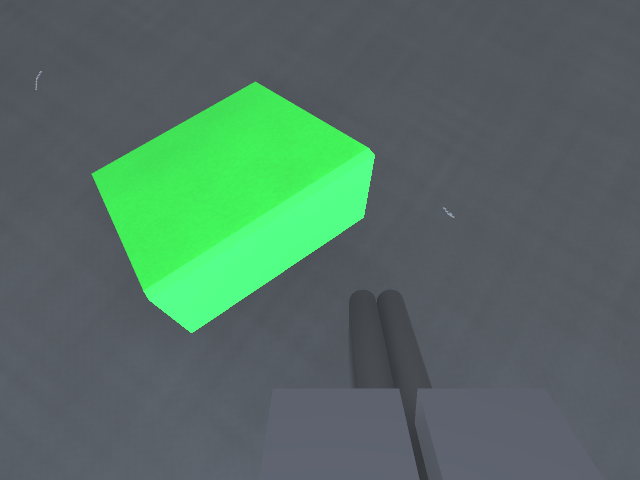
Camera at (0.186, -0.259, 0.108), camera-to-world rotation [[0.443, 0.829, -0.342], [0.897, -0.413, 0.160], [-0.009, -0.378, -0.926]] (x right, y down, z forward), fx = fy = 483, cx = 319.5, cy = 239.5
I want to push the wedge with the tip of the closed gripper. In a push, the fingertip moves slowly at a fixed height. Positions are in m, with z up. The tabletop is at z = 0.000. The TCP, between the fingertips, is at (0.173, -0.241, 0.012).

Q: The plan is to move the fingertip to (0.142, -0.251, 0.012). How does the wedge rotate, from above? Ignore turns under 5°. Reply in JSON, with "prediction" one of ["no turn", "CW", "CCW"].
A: {"prediction": "no turn"}
